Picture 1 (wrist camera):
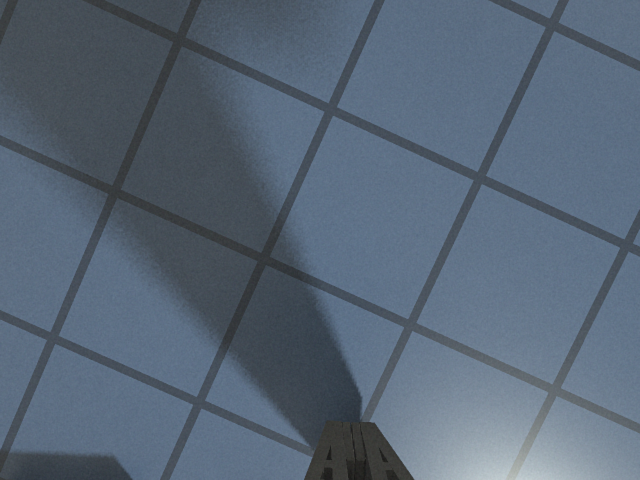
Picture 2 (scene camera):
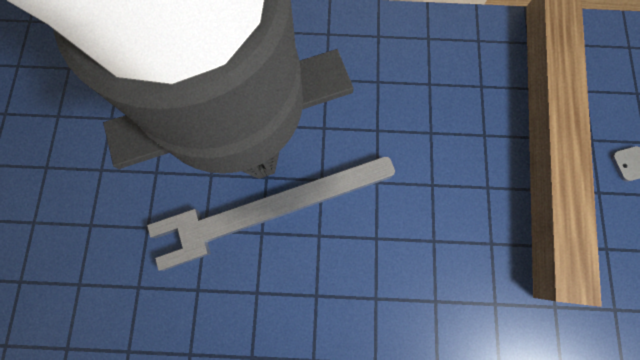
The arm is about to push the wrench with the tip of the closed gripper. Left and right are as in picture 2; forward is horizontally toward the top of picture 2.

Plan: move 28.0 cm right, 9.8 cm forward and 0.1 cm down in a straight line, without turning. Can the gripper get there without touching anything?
No
